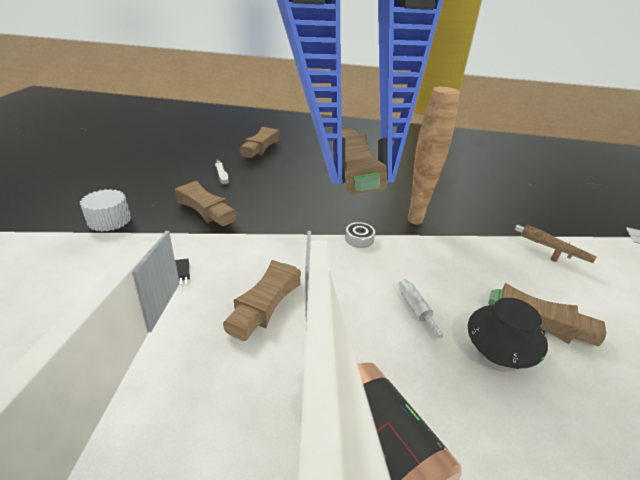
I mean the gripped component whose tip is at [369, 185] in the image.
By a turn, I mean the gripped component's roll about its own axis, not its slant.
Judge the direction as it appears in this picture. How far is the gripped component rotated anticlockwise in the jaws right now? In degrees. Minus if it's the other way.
10.2
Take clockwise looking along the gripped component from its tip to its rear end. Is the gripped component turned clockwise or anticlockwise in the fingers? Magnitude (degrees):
Anticlockwise, 10.2°
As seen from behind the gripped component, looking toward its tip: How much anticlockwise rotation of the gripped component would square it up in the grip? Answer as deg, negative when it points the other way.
10.2
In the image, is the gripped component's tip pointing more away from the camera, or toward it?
Toward
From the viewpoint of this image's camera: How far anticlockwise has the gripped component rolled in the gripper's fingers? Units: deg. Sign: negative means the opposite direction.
10.2
